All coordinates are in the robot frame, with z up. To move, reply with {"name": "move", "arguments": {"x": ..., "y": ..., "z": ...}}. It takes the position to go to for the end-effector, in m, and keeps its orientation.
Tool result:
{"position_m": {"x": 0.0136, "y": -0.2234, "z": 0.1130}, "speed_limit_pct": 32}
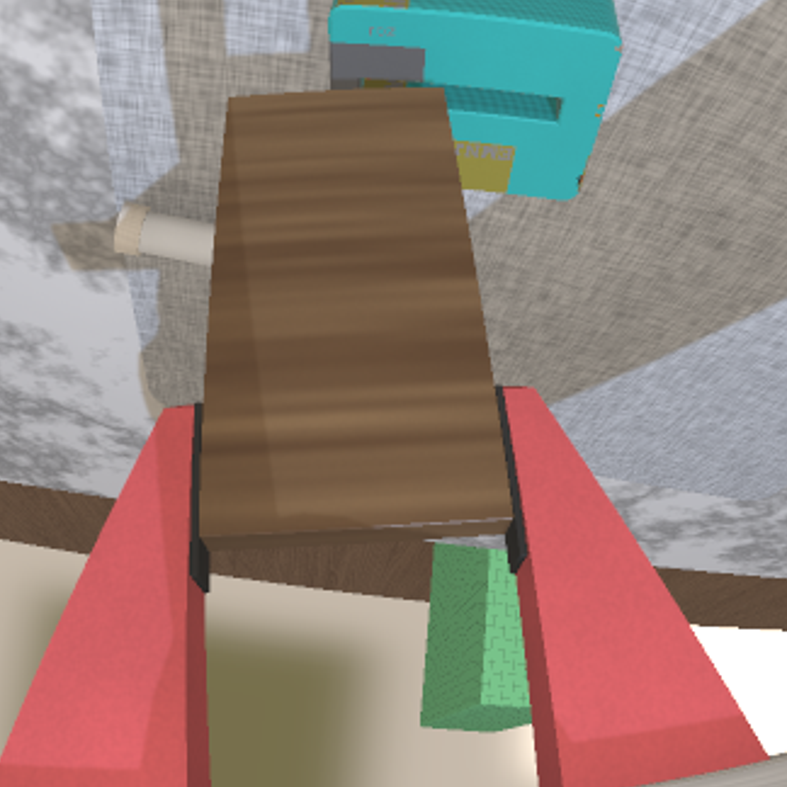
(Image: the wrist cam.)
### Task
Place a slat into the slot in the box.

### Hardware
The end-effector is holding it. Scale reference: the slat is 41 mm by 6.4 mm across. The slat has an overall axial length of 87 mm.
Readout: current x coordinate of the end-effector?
0.0136 m

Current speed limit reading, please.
32%

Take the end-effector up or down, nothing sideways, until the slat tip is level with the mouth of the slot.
{"name": "move", "arguments": {"x": 0.0136, "y": -0.2234, "z": 0.1031}}

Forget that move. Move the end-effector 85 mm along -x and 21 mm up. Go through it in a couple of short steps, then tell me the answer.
Now at {"x": 0.0136, "y": -0.2234, "z": 0.1130}
Move by {"x": -0.0850, "y": 0.0000, "z": 0.0210}
x: 0.0136 - 0.0850 = -0.0714
y: -0.2234 + 0.0000 = -0.2234
z: 0.1130 + 0.0210 = 0.1340
So: {"name": "move", "arguments": {"x": -0.0714, "y": -0.2234, "z": 0.1340}}
